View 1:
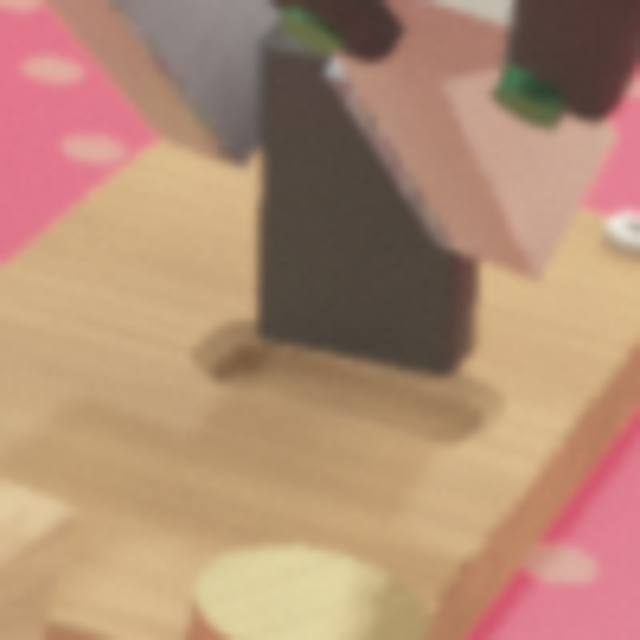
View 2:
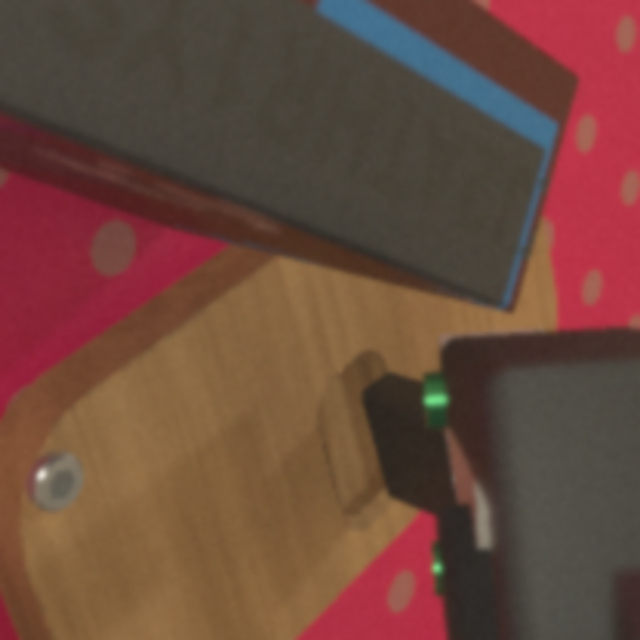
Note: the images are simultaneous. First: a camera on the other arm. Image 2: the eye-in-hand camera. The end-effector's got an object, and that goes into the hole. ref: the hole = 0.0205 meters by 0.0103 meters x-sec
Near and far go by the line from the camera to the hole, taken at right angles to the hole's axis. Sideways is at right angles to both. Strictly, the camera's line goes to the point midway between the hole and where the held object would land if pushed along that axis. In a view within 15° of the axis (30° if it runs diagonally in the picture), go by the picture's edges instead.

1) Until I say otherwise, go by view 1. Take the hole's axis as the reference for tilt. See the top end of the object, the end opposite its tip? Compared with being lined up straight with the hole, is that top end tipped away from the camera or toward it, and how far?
Toward the camera, 4.8 degrees.
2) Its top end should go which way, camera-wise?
Away from the camera.
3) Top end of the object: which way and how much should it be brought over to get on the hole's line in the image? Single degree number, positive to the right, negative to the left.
7.1°
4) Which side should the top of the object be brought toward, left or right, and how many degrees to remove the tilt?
Right, 7.1°
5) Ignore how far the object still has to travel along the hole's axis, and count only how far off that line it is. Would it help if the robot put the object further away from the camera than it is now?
No
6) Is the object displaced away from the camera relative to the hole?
Yes
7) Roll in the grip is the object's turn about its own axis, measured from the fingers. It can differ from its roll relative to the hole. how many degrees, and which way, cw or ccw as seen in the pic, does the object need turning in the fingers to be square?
10.6° cw
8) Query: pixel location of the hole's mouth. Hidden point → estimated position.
x=348, y=379
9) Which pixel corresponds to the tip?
x=365, y=344
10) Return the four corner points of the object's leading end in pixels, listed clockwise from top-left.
x=281, y=306, x=480, y=347, x=451, y=383, x=250, y=341
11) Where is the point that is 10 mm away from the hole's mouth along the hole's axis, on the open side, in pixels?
x=369, y=259
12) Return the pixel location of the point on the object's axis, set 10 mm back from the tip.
x=368, y=227
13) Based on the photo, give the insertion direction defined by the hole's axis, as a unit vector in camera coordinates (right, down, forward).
[-0.08, 0.87, 0.49]
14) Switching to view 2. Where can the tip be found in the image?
x=389, y=434
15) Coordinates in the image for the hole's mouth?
x=364, y=441
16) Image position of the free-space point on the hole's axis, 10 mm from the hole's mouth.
x=427, y=463
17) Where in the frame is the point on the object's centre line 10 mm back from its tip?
x=445, y=455
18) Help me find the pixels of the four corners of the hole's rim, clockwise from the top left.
x=321, y=397, x=374, y=351, x=404, y=481, x=354, y=530
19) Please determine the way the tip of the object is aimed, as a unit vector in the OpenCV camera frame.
[-0.67, -0.09, 0.74]
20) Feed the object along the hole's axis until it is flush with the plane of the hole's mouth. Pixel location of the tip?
x=377, y=430
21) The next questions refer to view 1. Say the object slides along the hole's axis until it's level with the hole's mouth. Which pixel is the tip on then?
x=360, y=367
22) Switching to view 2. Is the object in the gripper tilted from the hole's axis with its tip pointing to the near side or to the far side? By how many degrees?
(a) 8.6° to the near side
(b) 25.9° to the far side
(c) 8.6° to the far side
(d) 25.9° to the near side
c
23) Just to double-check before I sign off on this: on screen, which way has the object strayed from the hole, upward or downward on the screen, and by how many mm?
Upward, 1.8 mm
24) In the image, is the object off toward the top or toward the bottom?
Top
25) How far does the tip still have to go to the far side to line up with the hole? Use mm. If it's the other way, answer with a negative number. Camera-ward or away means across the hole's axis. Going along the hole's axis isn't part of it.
-1.8
